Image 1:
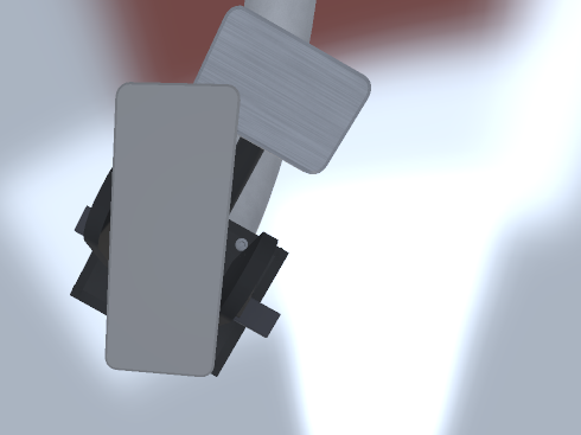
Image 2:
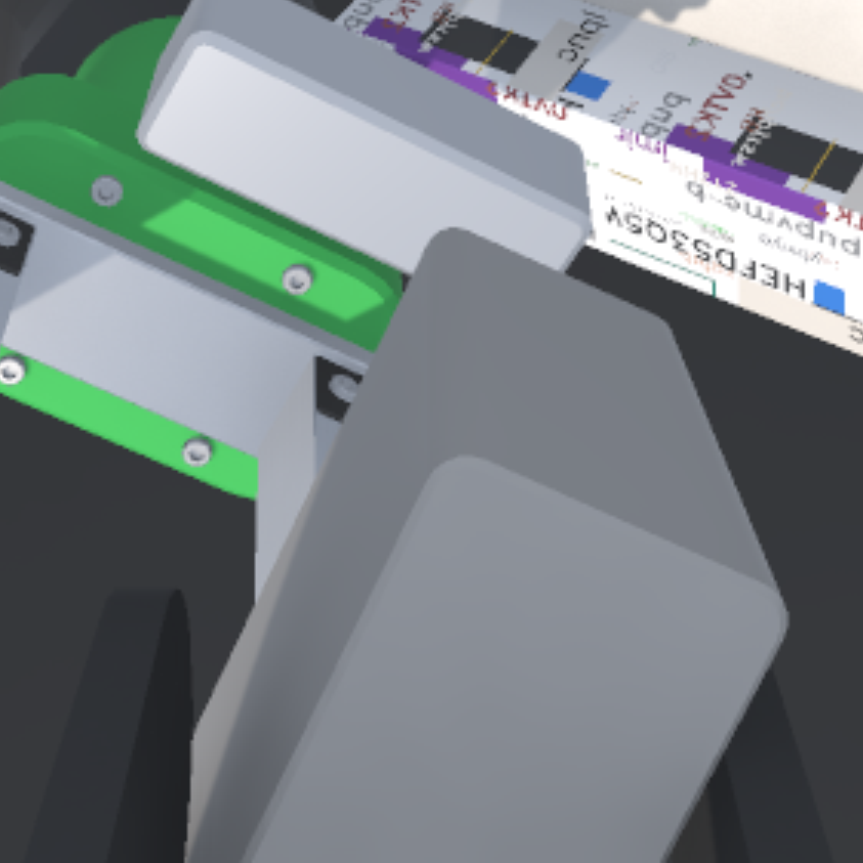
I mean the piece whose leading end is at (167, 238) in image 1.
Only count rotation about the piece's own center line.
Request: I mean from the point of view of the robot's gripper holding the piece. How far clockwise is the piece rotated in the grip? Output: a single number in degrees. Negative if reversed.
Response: 25

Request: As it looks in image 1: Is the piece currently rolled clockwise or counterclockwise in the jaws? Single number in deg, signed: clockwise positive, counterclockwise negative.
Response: -25

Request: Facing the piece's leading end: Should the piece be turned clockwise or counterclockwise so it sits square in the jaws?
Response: clockwise

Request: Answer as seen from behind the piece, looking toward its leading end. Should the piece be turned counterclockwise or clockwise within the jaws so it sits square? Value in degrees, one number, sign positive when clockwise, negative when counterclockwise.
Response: -25
